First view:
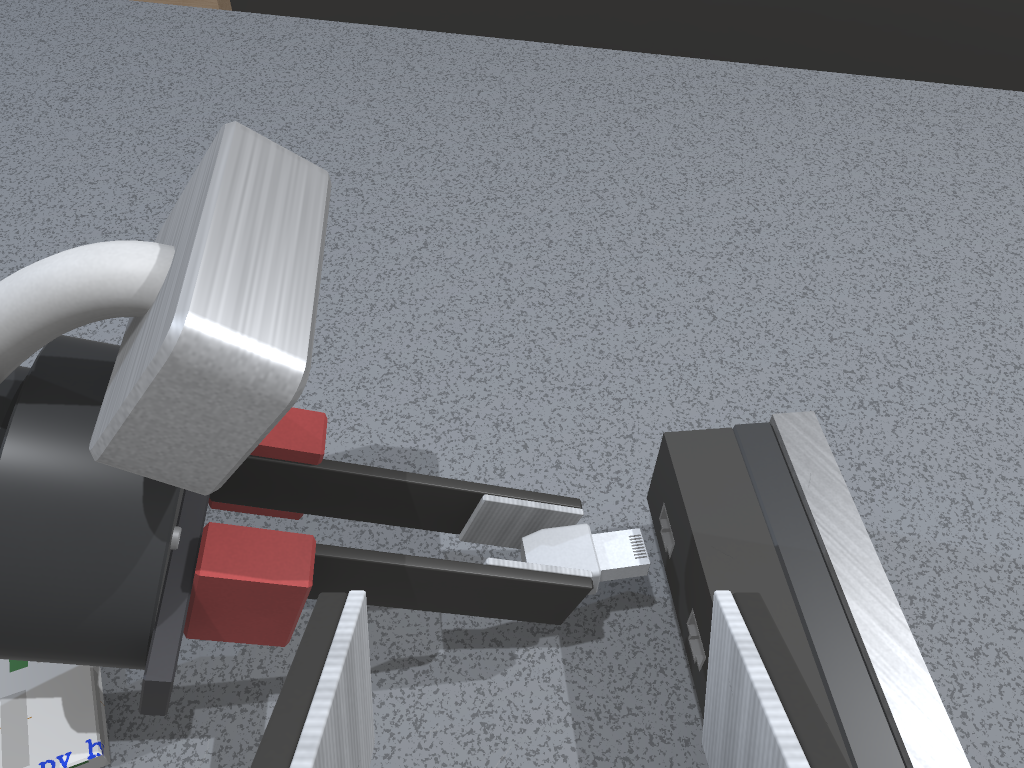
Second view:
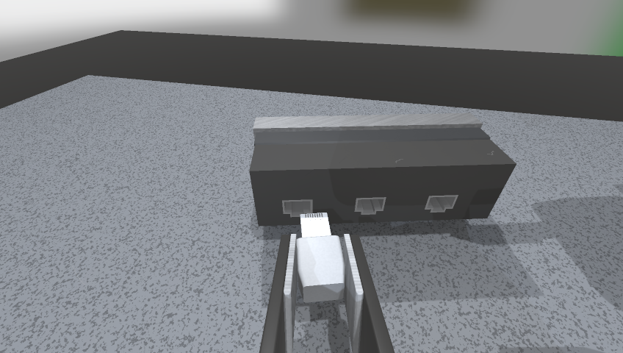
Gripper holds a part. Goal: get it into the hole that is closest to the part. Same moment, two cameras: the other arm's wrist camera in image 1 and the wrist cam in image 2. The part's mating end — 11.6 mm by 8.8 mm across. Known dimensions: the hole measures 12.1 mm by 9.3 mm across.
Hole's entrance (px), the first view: (666, 530)
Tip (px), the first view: (643, 551)
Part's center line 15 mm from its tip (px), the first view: (592, 558)
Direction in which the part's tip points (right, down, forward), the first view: [0.99, -0.10, 0.13]
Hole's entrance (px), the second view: (297, 206)
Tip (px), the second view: (313, 218)
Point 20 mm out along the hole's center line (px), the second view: (297, 241)
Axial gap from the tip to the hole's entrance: 9 mm
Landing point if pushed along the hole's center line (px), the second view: (312, 204)
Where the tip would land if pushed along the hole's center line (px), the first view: (673, 548)

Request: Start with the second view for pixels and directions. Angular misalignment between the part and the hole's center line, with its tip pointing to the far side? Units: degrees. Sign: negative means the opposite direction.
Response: 0

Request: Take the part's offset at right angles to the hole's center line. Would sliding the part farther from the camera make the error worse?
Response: No

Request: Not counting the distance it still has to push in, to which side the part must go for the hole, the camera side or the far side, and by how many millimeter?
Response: To the far side, 1 mm.

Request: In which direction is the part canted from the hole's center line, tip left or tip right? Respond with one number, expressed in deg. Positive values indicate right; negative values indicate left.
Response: -3
